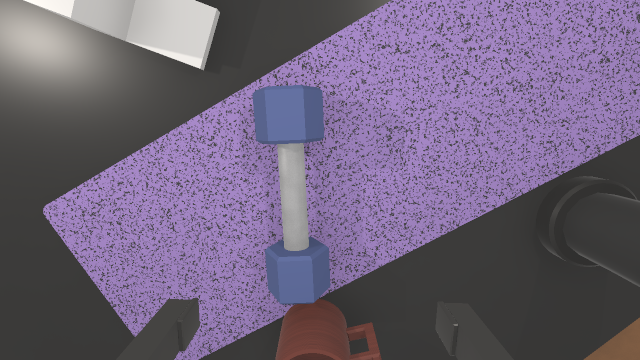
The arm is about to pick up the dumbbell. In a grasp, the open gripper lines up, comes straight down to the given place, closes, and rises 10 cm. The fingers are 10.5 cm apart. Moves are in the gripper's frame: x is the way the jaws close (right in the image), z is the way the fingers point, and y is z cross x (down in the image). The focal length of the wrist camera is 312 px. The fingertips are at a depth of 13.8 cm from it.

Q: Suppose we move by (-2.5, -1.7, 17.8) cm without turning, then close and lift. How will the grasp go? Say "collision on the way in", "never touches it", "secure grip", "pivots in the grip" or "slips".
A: secure grip

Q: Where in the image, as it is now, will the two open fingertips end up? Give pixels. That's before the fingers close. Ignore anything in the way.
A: (241, 189) and (346, 191)

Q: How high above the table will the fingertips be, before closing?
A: 0.8 cm
